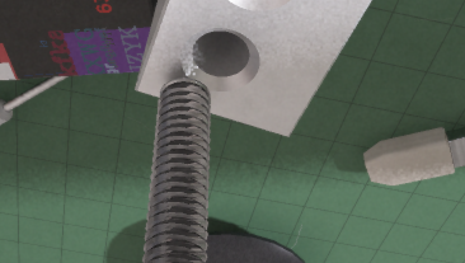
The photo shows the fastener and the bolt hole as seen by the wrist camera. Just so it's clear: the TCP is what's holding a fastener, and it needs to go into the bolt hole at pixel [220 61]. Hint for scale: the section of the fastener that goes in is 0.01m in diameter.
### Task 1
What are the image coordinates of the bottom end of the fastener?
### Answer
(185, 94)

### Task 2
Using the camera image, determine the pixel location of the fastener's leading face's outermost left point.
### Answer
(159, 92)

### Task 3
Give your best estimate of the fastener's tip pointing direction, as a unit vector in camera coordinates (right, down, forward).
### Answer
[-0.01, -0.73, 0.68]

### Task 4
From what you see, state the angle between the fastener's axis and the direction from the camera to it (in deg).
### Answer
47 degrees

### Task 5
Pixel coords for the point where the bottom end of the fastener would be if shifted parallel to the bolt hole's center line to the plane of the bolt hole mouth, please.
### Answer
(186, 87)

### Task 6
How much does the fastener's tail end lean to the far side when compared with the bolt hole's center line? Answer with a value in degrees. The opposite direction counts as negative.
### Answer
+6

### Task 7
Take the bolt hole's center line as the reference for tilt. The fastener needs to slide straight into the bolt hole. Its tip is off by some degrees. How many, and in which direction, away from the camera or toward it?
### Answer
6 degrees, toward the camera.

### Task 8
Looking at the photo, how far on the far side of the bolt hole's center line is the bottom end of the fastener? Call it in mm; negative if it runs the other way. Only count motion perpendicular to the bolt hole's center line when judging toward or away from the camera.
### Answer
+8

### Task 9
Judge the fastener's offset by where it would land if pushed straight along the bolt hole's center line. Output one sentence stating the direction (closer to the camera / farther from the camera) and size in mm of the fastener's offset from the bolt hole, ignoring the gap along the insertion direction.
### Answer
The fastener is 8 mm farther from the camera.

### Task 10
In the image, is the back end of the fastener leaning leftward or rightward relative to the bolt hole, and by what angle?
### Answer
Rightward, 4°

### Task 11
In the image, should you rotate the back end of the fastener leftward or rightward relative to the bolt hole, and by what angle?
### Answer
Leftward, 4°

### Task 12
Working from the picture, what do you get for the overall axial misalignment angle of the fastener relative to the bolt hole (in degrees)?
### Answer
7 degrees
